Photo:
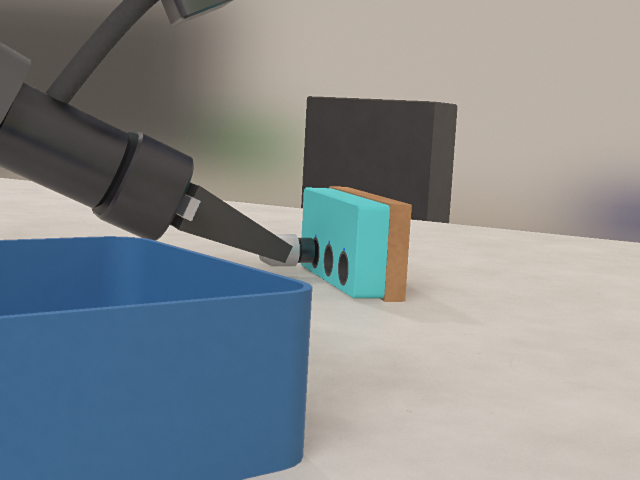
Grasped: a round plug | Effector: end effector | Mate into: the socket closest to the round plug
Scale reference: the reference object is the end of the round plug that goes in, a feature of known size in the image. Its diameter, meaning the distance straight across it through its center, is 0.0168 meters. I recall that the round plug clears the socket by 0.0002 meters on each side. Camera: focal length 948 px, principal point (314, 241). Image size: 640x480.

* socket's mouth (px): (315, 252)
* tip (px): (314, 250)
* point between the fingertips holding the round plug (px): (282, 251)
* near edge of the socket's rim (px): (318, 252)
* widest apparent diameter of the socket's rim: 26 px
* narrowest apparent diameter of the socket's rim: 7 px
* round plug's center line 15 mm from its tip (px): (292, 250)
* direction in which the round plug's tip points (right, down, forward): [0.94, 0.01, 0.35]
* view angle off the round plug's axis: 70°
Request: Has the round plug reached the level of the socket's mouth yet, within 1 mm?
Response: yes
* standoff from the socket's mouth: 0.6 mm
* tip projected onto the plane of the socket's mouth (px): (315, 250)
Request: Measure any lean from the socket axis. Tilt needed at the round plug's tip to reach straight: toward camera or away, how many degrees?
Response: Toward, 4°
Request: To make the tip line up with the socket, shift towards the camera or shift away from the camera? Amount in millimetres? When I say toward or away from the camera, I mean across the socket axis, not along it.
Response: Can't tell exactly from this view: somewhere between 2.0 mm towards and 9.0 mm away. A closer look or another angle would help.
